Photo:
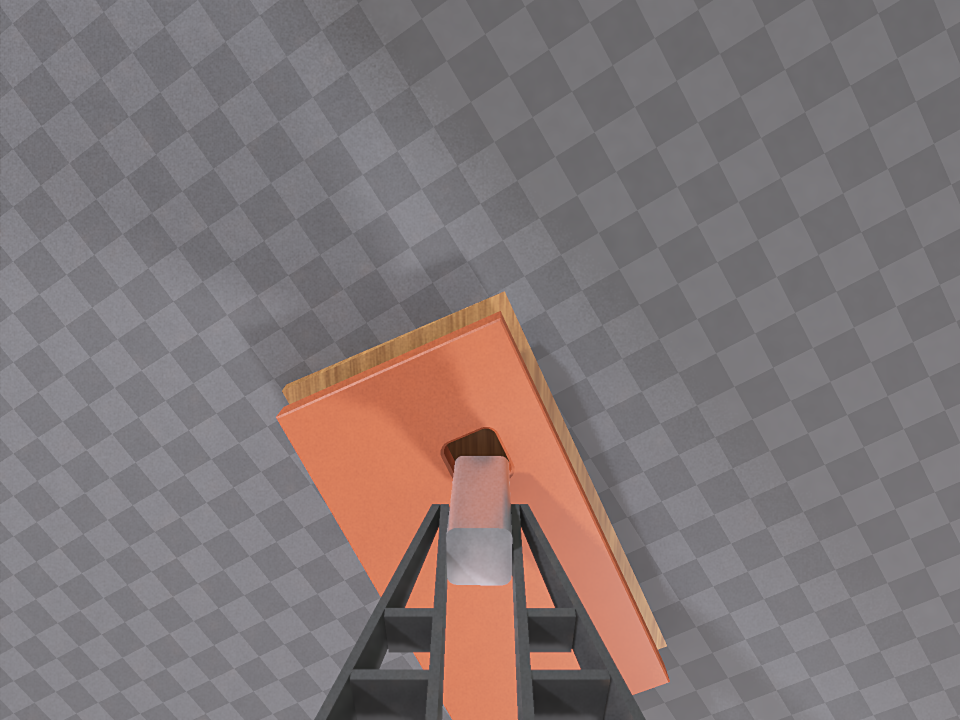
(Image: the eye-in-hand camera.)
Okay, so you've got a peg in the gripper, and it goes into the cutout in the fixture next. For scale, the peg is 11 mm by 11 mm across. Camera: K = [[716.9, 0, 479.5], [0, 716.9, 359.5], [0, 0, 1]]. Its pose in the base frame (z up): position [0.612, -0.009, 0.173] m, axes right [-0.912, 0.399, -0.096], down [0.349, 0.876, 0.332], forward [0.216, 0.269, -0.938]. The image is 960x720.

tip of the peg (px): (481, 480)
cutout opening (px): (477, 461)
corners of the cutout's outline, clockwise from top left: (440, 448), (491, 426), (515, 473), (464, 494)
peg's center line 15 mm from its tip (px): (480, 517)
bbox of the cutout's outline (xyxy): [440, 426, 515, 494]
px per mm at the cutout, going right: 4.8
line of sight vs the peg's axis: 27°
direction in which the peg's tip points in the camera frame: [0.02, -0.30, 0.95]
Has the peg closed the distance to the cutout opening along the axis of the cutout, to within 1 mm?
no
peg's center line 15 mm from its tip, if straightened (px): (480, 517)
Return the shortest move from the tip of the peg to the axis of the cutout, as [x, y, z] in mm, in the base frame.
[0.0, -2.4, 0.0]
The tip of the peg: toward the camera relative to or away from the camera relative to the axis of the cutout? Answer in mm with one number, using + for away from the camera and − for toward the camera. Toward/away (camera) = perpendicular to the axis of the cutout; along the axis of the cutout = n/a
2.1
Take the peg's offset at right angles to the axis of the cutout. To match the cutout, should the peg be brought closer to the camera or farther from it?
Closer
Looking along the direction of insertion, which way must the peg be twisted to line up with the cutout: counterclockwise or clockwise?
counterclockwise
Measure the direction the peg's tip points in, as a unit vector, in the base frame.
[0.09, 0.00, -1.00]
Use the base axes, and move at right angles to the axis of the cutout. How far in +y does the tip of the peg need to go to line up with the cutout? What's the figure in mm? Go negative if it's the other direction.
-2.4
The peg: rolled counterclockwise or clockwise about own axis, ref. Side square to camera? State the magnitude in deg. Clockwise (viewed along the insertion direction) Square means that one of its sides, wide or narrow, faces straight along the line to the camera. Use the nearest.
2° counterclockwise
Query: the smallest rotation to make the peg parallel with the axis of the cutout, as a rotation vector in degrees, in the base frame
[0, 0, 0]
